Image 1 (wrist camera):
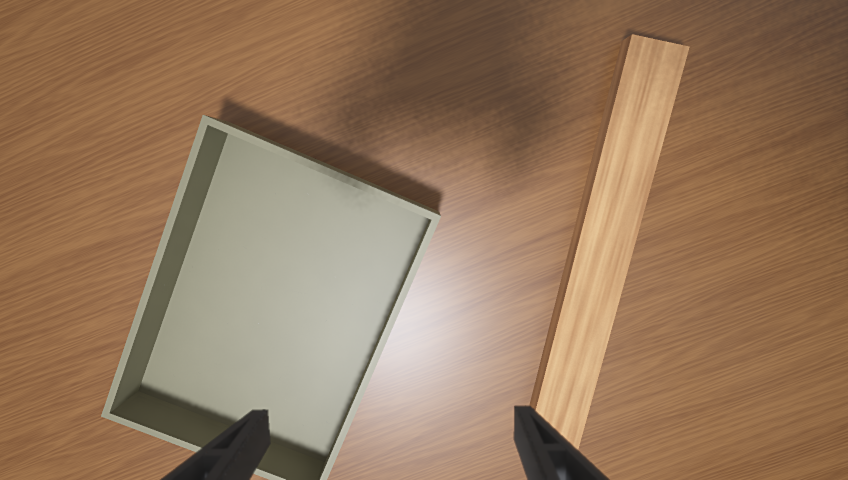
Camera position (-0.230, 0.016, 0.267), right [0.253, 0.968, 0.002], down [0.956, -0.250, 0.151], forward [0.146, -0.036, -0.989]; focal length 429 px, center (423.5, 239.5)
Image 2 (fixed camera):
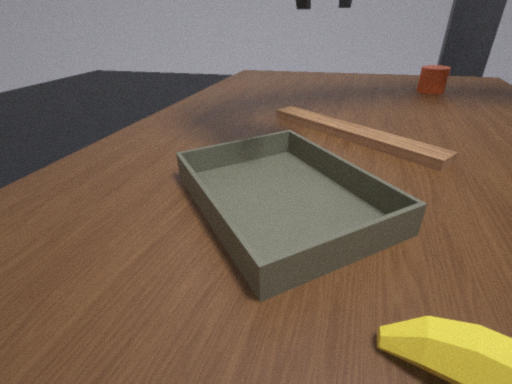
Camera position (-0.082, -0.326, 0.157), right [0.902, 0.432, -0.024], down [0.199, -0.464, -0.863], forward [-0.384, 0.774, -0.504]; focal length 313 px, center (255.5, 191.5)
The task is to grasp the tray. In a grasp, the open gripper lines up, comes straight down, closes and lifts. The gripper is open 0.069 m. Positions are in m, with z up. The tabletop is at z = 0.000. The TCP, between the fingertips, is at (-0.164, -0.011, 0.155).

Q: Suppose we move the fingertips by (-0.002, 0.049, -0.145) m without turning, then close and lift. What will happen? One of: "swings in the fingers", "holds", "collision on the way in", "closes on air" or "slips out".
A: collision on the way in

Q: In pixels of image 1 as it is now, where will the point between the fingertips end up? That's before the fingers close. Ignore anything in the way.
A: (485, 266)

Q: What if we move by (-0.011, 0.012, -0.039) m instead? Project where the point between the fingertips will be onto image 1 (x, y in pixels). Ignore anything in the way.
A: (422, 328)
